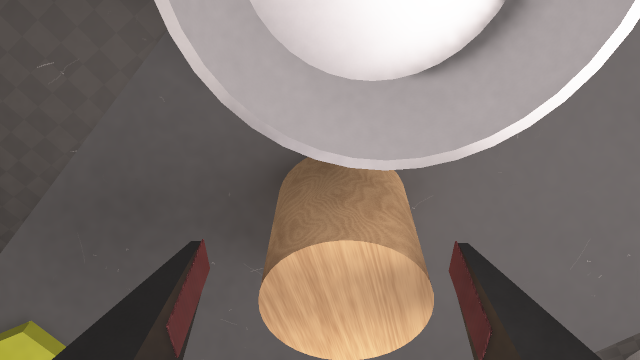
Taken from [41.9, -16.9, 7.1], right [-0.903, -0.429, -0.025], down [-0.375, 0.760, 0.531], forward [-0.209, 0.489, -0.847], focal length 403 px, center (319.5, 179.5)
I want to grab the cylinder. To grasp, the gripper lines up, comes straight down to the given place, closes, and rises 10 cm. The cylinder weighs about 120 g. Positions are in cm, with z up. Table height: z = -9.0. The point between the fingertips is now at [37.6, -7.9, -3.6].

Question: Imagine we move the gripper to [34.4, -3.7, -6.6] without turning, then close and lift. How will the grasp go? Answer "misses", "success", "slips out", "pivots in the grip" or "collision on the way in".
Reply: slips out
